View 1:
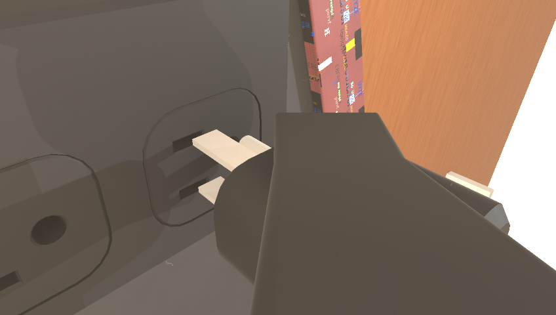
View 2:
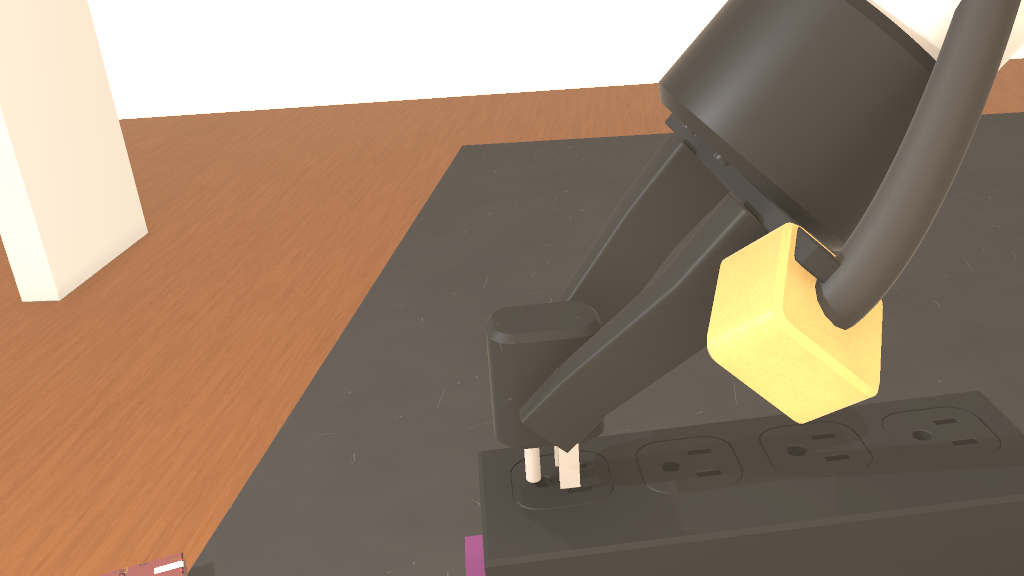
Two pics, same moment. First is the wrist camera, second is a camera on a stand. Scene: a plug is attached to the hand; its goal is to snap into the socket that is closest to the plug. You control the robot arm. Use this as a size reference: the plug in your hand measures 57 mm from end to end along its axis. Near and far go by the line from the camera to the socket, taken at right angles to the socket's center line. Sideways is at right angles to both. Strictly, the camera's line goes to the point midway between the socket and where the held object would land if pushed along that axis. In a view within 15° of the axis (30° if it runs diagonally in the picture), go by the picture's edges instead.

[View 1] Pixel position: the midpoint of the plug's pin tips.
(224, 152)

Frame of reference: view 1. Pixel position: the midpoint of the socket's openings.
(210, 158)

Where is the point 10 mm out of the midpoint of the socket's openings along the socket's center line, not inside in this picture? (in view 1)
(238, 175)

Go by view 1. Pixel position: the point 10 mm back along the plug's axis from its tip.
(252, 170)

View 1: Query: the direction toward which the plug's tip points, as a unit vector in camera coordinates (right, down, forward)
[-0.68, -0.40, 0.61]

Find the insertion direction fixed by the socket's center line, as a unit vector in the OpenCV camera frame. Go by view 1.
[-0.71, -0.38, 0.59]

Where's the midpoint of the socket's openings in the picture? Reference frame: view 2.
(561, 479)

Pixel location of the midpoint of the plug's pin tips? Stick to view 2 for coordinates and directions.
(551, 477)

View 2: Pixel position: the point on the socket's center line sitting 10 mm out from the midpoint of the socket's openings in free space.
(558, 453)

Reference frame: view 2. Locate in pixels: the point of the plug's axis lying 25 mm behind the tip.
(547, 410)

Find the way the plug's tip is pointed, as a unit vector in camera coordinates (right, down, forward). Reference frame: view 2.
[0.06, 0.92, 0.39]

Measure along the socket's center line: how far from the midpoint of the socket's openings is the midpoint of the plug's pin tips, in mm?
2 mm

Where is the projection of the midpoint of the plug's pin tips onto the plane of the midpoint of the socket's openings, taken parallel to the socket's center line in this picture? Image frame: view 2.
(552, 481)

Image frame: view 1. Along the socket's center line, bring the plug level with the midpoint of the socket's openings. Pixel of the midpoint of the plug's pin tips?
(220, 149)

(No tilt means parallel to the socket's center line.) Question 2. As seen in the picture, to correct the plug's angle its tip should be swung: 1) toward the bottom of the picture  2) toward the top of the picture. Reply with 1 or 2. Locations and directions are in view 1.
1

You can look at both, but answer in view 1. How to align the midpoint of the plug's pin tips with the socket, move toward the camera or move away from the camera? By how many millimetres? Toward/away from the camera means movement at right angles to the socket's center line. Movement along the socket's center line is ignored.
1 mm toward

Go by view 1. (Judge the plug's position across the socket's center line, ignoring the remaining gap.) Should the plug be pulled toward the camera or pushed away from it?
pulled

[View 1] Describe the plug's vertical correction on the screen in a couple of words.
Move it down

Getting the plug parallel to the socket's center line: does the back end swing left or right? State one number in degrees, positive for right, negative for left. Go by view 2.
-2

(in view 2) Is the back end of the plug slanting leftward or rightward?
It slants rightward.
